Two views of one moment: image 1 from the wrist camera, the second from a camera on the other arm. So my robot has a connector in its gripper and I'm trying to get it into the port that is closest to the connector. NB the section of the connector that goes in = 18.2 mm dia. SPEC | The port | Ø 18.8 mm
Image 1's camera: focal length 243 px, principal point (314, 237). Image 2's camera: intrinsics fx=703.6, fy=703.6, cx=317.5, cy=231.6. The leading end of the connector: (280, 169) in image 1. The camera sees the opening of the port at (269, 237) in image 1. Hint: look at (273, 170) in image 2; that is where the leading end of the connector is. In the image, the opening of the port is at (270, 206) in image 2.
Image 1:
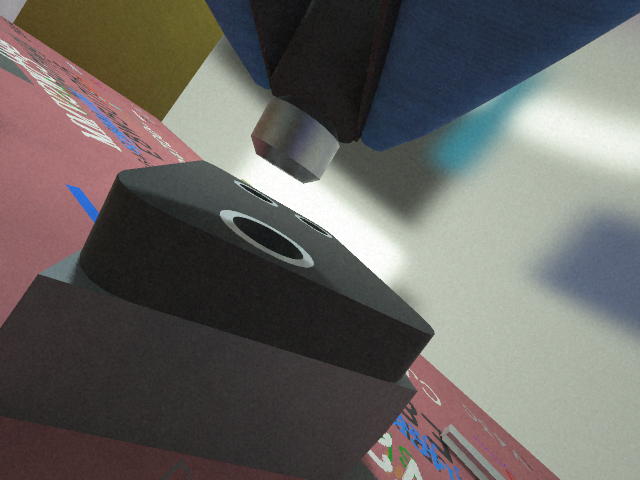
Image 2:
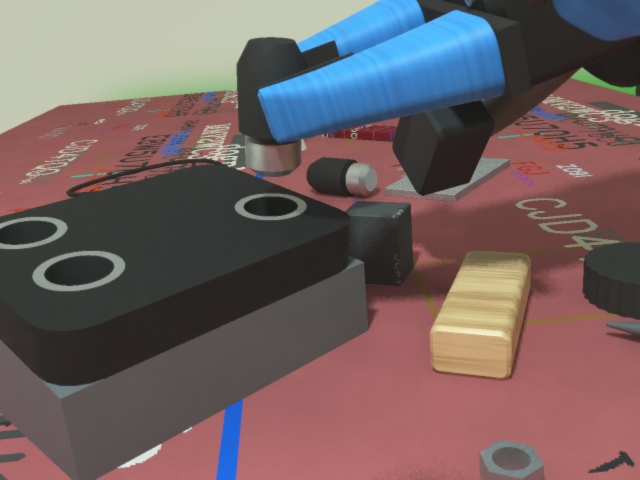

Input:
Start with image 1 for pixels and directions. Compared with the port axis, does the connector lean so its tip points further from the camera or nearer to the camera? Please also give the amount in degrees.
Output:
0°

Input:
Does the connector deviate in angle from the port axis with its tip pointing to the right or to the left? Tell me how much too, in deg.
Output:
0°

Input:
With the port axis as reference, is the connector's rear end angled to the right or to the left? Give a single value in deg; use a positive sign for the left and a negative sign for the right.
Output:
0

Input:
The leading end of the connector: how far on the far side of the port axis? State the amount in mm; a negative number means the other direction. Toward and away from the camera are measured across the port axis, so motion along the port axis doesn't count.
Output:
+2.0
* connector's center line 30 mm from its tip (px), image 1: (350, 47)
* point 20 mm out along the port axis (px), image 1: (313, 163)
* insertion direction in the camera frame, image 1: [-0.52, 0.84, 0.14]
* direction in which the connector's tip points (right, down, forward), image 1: [-0.52, 0.84, 0.14]
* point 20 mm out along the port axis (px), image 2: (269, 150)
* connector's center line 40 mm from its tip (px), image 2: (271, 46)
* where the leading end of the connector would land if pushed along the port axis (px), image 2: (274, 212)
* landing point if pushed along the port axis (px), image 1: (249, 223)

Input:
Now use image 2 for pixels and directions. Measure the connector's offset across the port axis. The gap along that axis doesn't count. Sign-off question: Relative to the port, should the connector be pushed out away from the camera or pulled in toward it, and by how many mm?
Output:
Out away from the camera, 6.0 mm

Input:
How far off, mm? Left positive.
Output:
-1.1 mm

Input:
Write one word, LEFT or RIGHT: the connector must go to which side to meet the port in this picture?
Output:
LEFT
